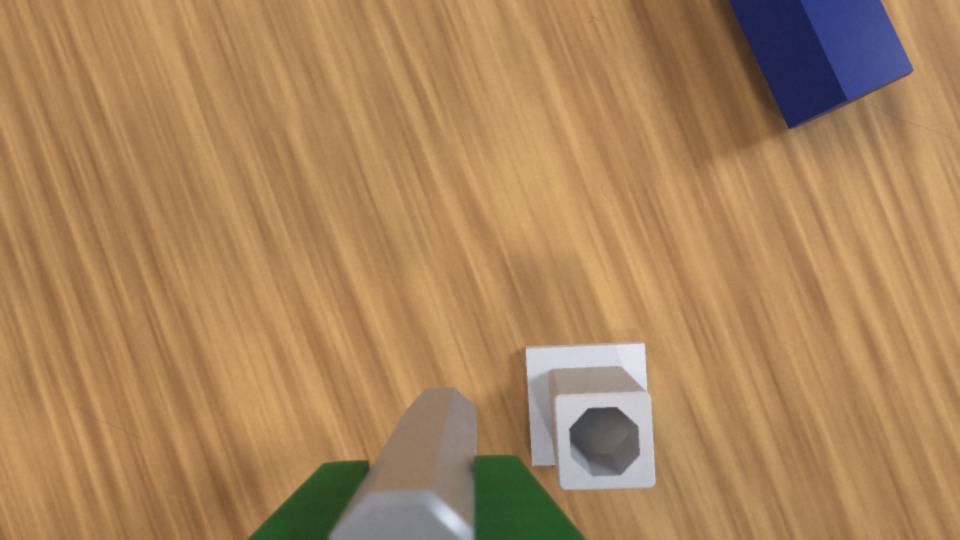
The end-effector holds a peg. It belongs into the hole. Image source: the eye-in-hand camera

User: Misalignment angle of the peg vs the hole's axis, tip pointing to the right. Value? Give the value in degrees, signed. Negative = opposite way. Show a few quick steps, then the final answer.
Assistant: Tip at (441, 421)
50 mm back along its center line: (413, 520)
If it were straight, that would be at (377, 535)
The difference has a component of 36.2 px to the right
At about 8.98 px/mm, that's 36.2 / 8.98 = 4.0 mm
Its rear end leans asin(4.0 / 50) = 5° that way, so its tip points to the left
=> -5
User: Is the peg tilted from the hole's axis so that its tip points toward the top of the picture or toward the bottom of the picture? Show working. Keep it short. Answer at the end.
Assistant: Tip at (441, 421)
50 mm back along its center line: (413, 520)
If it were straight, that would be at (377, 535)
The difference has a component of 15.6 px toward the top of the picture
At about 9.11 px/mm, that's 15.6 / 9.11 = 1.7 mm
Its rear end leans asin(1.7 / 50) = 2° that way, so its tip points toward the bottom of the picture
=> Down
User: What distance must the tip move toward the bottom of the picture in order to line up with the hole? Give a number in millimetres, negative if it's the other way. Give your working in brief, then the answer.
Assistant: Tip at (441, 421), hole at (604, 441)
Gap along the axis ≈ 7.6 mm
Pushed straight in, it lands at (447, 412)
Its miss has a component of 26.2 px toward the top of the picture
Scale that way ≈ 4.91 px/mm
Offset = 26.2 / 4.91 = 5.3 mm
=> 5.3
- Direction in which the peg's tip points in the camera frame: [0.00, 0.04, 1.00]
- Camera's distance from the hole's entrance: 12.8 cm
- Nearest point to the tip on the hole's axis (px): (609, 453)
